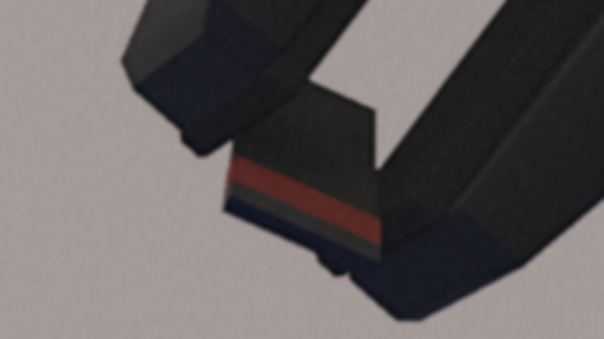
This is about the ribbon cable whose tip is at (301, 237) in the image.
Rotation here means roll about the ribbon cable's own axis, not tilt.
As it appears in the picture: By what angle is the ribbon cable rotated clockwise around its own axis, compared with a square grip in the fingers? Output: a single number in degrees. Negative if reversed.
-17

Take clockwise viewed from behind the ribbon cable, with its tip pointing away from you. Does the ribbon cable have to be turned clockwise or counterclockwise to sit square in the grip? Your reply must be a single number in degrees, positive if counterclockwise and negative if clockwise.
17

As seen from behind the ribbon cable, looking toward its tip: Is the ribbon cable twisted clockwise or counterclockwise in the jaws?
clockwise

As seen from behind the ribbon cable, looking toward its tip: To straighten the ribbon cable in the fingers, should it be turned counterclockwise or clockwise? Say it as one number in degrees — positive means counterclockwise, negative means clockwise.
17
